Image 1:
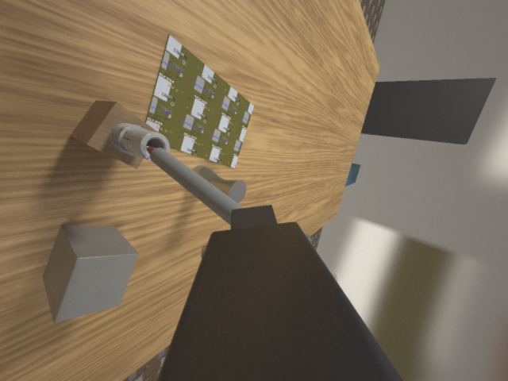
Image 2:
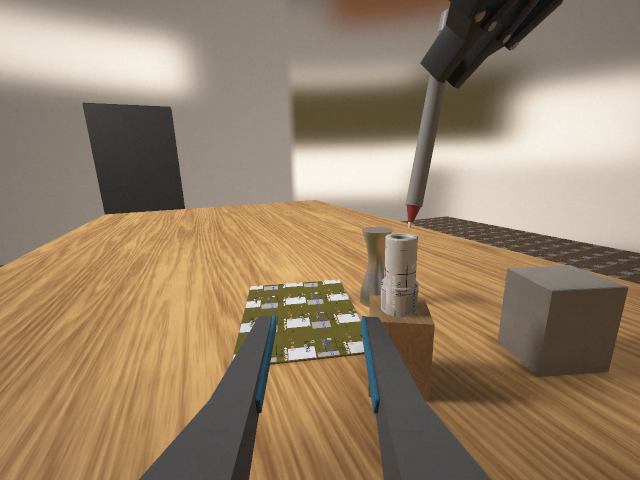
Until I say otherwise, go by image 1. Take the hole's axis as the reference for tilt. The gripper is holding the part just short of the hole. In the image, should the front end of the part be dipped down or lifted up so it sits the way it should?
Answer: down
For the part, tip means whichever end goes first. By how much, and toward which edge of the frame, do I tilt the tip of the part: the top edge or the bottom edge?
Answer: 12° toward the bottom edge
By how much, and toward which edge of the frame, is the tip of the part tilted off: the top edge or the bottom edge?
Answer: 12° toward the top edge
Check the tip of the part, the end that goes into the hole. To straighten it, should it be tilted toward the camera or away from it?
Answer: Away from it
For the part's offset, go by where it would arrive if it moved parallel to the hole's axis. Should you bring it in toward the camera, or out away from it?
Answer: Out away from it
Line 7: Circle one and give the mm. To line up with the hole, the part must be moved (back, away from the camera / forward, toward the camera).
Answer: Back, away from the camera, 9 mm
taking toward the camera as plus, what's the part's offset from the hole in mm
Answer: +9 mm
